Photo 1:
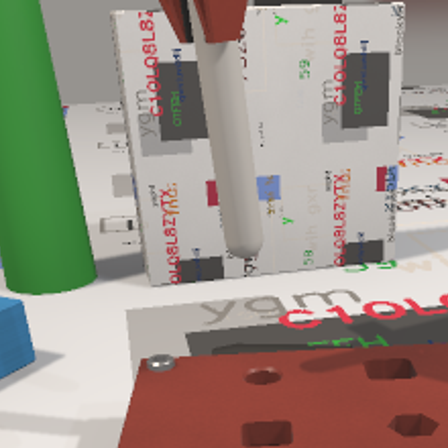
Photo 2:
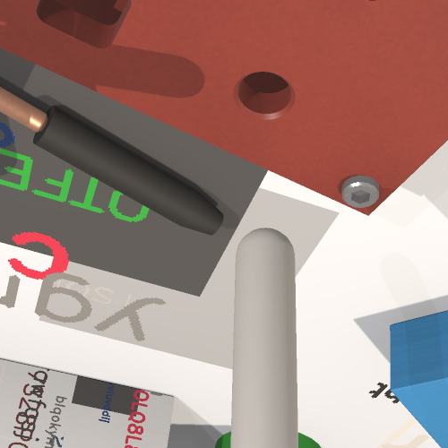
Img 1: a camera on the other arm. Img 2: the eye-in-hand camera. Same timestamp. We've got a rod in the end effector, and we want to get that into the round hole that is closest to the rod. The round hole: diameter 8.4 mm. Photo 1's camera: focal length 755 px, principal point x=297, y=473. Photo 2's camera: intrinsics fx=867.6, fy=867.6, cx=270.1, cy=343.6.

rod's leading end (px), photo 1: x=246, y=257
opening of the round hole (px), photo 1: x=262, y=375
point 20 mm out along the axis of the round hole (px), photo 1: x=258, y=291
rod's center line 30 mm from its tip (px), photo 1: x=224, y=101
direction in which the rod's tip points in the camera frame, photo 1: [0.10, 0.84, 0.54]
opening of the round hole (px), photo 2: x=264, y=96
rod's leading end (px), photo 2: x=265, y=234
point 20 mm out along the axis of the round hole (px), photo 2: x=253, y=191
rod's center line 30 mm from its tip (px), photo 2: x=264, y=430
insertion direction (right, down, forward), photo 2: [0.07, -0.84, 0.54]
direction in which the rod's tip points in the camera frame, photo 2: [0.00, -0.86, 0.51]
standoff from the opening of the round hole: 27.9 mm
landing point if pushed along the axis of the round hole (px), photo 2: x=278, y=96
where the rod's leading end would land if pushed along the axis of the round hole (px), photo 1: x=254, y=378

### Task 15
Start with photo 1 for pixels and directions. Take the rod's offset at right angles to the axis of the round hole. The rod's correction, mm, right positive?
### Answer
2.0 mm

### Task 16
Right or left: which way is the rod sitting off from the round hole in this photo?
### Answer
left

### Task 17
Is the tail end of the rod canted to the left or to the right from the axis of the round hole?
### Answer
left

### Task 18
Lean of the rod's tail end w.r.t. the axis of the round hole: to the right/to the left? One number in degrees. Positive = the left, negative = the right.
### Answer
4

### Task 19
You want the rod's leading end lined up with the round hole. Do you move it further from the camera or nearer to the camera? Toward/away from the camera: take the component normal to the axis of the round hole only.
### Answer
further

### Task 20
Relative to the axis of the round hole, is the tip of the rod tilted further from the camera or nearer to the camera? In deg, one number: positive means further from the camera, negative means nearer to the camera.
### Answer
1

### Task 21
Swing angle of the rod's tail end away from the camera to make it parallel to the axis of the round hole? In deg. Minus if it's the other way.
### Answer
1

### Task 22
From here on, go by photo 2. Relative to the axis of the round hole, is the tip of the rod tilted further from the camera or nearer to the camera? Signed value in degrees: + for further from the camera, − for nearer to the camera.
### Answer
-1

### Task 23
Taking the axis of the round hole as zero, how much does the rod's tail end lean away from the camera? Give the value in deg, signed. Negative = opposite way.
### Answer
1
